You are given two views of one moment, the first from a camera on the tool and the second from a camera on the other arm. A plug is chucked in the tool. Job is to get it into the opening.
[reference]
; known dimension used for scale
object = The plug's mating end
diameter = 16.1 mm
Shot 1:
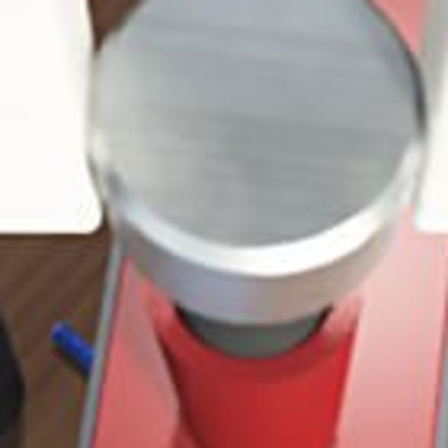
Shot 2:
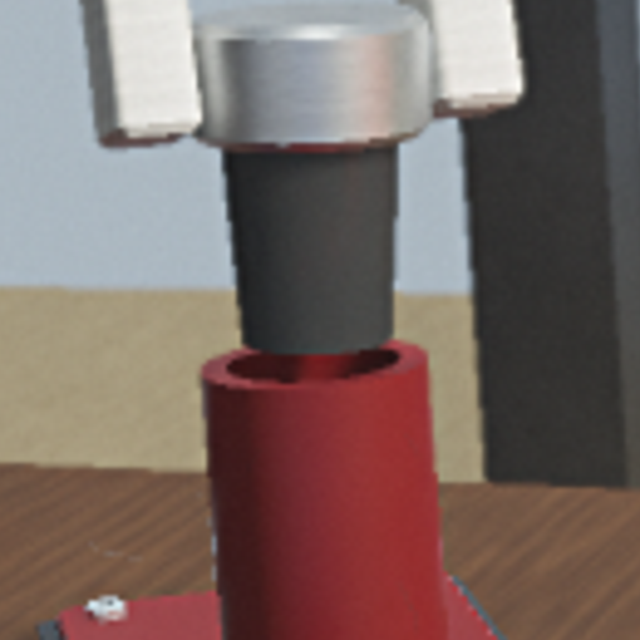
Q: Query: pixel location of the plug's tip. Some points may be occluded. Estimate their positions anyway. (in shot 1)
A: [252, 285]
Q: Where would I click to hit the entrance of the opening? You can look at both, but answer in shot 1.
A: [253, 278]
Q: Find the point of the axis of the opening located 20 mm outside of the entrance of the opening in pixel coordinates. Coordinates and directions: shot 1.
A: [245, 173]
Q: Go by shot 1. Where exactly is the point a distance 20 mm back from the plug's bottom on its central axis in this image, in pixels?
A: [255, 180]
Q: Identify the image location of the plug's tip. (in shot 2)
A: [316, 338]
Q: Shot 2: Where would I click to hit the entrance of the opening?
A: [313, 362]
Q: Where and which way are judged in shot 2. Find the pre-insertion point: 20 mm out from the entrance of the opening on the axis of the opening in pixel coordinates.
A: [296, 151]
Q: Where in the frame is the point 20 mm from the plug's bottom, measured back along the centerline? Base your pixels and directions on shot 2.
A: [308, 125]
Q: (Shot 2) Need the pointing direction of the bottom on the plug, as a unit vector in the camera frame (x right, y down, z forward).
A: [0.05, 0.99, 0.13]
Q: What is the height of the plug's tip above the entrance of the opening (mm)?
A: 3 mm
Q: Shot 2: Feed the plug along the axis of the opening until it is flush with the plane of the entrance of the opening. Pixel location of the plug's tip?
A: [319, 366]
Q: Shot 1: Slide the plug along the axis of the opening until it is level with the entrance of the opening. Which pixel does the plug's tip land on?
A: [253, 296]
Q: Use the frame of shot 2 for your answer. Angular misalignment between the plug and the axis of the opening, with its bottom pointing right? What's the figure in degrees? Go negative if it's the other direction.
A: -2
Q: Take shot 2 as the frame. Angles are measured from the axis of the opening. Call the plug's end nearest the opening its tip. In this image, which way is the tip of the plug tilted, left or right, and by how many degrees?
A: Left, 2 degrees
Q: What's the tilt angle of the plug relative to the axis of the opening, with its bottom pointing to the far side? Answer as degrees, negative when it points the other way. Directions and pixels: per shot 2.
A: 0
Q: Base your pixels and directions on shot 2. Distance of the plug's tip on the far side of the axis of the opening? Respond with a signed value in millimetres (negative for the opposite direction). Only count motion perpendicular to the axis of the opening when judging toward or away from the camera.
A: -2
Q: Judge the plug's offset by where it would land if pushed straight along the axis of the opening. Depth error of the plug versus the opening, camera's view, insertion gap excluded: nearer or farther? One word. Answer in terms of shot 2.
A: nearer
